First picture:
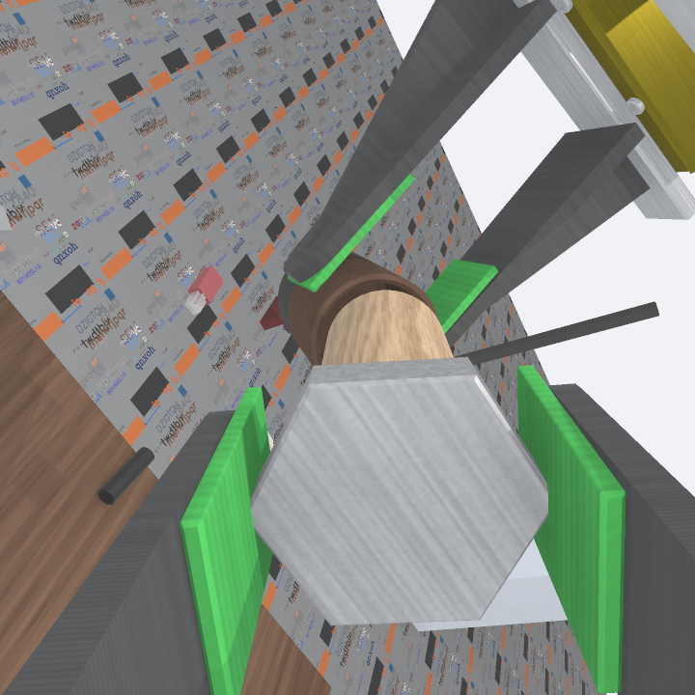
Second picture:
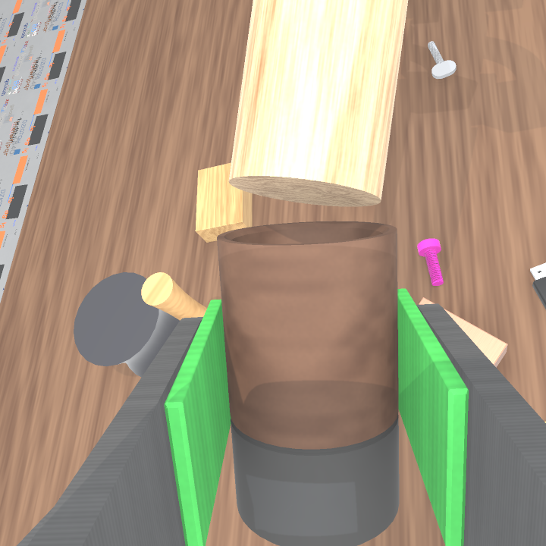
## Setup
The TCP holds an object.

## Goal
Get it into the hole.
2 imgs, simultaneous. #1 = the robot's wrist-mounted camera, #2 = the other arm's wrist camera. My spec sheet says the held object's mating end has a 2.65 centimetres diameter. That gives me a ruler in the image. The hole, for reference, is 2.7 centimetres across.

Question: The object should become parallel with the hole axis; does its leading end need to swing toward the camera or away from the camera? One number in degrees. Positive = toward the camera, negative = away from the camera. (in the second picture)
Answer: -12.0
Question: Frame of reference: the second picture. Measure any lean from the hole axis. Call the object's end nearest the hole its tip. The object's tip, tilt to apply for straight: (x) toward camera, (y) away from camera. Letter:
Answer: y
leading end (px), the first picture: [385, 348]
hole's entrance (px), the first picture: [377, 340]
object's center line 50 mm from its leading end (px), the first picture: [393, 442]
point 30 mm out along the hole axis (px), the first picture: [420, 379]
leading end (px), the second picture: [304, 192]
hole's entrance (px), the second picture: [305, 231]
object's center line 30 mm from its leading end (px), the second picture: [327, 22]
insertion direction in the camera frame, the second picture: [0.05, 0.98, 0.20]
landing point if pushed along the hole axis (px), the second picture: [305, 231]
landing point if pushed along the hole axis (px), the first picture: [377, 340]
